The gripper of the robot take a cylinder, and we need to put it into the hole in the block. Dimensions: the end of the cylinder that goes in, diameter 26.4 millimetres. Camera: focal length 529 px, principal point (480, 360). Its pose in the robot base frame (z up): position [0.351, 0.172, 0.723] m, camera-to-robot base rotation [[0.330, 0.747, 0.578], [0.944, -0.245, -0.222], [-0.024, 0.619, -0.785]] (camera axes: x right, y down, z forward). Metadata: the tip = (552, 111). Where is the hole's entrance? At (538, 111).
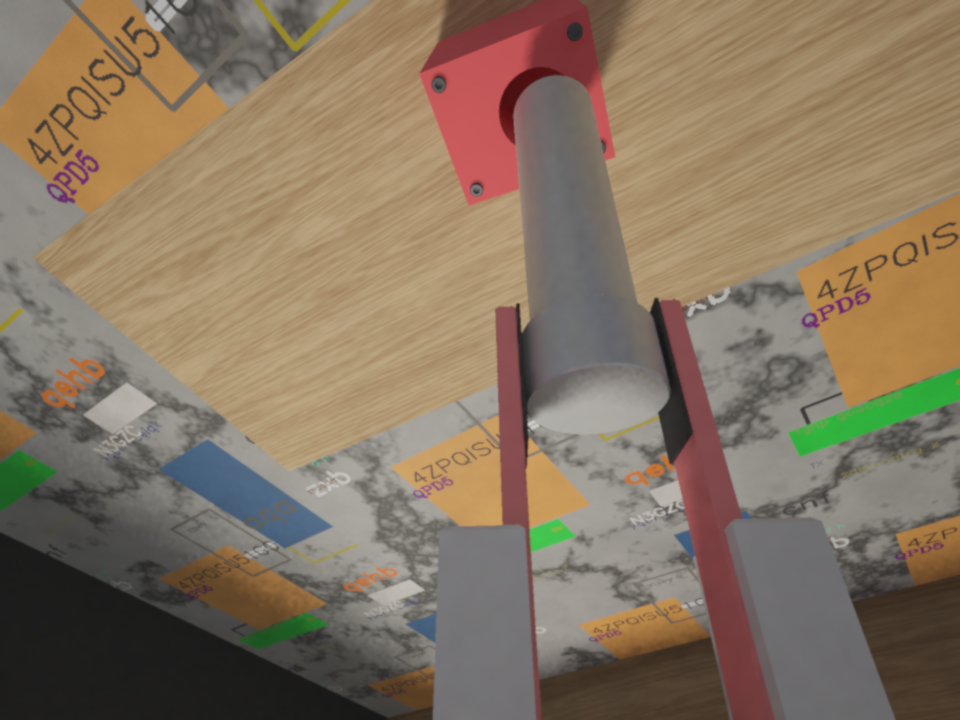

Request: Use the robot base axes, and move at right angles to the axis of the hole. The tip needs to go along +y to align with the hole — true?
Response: No
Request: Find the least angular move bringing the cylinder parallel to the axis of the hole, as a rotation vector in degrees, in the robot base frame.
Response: [-4, -18, 0]
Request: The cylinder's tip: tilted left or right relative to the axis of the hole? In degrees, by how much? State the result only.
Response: 2° left
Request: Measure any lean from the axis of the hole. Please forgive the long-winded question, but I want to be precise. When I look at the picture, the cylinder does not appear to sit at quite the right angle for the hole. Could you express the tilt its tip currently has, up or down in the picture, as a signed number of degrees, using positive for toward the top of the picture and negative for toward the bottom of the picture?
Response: +18°
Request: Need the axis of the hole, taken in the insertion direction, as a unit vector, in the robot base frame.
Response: [0.00, 0.00, -1.00]
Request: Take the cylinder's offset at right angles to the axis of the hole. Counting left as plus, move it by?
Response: 3.5 mm
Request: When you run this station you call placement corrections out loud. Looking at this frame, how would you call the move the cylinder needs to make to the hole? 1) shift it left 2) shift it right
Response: 1
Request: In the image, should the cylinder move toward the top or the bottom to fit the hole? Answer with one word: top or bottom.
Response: bottom
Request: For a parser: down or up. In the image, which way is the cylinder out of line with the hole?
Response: up
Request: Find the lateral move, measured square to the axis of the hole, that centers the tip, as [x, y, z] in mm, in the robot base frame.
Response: [2.5, -4.5, 0.0]
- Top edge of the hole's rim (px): (540, 66)
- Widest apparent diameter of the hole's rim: 86 px
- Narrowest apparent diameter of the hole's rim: 78 px
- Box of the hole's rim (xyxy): [498, 67, 577, 151]
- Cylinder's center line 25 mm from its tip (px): (559, 157)
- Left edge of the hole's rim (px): (498, 111)
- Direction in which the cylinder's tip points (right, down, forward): [-0.01, -0.83, 0.56]
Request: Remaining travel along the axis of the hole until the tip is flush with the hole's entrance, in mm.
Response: Hard to tell when looking along the axis: about 0 to 20 mm. A side view would settle it.
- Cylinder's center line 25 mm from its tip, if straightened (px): (559, 132)
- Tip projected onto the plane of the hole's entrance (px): (548, 100)
